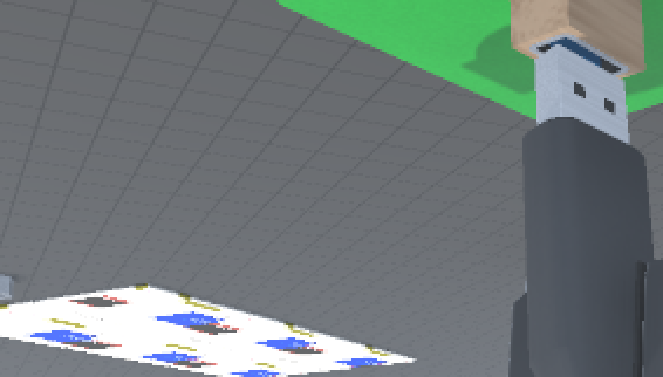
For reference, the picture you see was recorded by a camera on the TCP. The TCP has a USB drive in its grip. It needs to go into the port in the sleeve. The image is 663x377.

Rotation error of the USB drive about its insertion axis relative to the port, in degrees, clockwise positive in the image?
-9.0
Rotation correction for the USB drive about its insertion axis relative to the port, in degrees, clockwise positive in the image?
+9.0
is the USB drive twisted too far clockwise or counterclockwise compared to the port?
counterclockwise
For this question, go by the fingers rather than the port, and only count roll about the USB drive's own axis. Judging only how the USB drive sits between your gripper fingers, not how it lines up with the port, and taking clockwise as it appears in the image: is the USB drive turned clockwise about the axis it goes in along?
No
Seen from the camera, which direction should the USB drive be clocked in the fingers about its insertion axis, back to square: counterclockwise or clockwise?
clockwise
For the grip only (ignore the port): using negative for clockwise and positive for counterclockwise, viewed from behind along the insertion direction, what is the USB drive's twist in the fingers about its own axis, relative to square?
9.7°
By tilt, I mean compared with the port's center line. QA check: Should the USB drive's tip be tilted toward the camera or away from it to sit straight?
The tip should be tilted 12.2° toward the camera.
